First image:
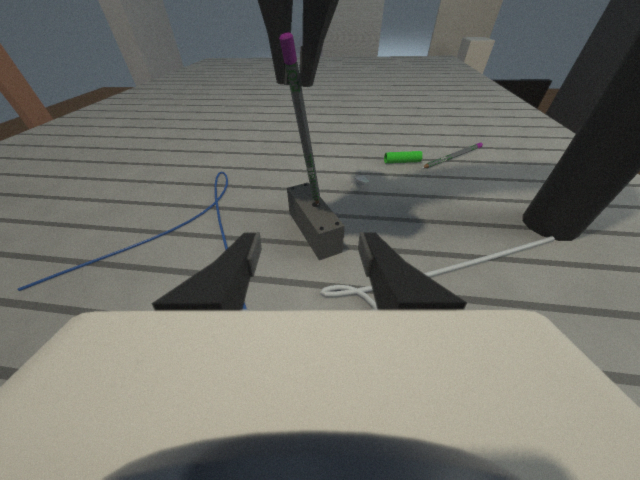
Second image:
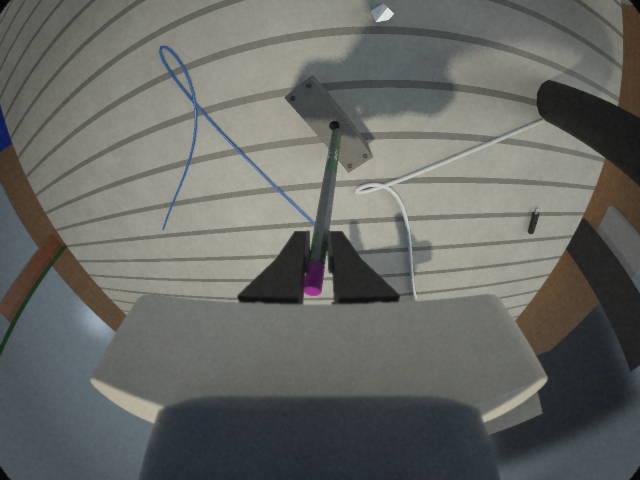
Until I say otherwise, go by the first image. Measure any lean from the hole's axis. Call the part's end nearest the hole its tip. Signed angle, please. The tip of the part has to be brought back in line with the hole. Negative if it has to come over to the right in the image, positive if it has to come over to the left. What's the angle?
7°
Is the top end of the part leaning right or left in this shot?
Left.
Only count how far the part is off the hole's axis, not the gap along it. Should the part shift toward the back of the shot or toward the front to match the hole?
Toward the back
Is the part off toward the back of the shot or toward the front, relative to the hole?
Toward the front
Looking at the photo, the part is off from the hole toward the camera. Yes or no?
Yes
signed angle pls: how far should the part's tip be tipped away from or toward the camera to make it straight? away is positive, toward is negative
-11°
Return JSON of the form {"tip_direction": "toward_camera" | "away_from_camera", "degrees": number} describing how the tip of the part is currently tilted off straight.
{"tip_direction": "away_from_camera", "degrees": 11}
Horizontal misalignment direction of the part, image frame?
right
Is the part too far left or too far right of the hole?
right
